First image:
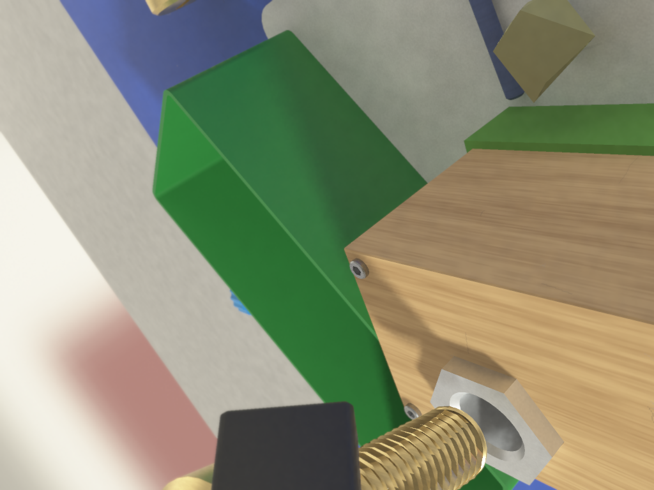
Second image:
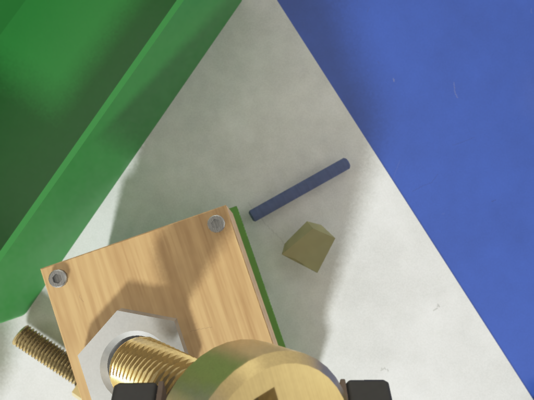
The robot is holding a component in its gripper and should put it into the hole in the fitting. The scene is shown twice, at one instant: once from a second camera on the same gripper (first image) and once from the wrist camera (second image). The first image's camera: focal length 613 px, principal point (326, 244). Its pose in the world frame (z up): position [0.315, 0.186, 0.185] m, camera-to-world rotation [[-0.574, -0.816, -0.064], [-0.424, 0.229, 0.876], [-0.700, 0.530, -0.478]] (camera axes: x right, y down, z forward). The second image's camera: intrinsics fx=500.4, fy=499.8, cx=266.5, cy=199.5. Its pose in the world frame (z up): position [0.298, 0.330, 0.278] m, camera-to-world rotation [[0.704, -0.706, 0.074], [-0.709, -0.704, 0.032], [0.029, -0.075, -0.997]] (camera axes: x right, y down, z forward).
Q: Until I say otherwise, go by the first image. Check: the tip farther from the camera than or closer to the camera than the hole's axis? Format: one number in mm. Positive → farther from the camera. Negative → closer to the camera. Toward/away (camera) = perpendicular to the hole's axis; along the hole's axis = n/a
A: -3
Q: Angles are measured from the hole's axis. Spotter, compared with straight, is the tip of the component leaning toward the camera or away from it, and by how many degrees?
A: Away from the camera, 30°
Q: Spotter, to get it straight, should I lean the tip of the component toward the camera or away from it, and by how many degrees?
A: Toward the camera, 30°
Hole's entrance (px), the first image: (485, 427)
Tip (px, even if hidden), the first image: (454, 441)
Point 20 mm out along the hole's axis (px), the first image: (441, 478)
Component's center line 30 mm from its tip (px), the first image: (388, 482)
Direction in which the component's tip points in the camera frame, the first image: [0.66, -0.07, 0.75]
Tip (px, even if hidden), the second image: (138, 366)
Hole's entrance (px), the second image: (135, 366)
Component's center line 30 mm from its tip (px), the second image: (173, 388)
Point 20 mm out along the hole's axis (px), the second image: (120, 383)
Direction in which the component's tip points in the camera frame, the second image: [-0.54, 0.08, 0.84]
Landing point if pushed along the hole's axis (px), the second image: (145, 358)
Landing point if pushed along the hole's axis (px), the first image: (478, 414)
